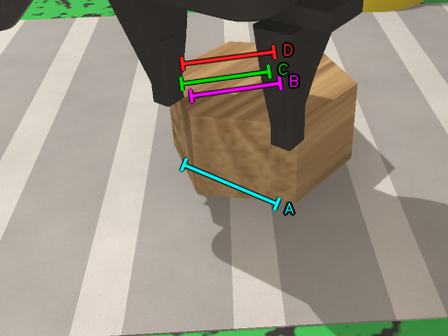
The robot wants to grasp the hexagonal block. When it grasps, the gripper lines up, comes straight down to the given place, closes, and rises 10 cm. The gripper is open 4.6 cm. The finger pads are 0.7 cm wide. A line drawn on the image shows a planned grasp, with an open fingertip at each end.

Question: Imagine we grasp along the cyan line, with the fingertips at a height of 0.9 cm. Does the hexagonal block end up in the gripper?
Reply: No.
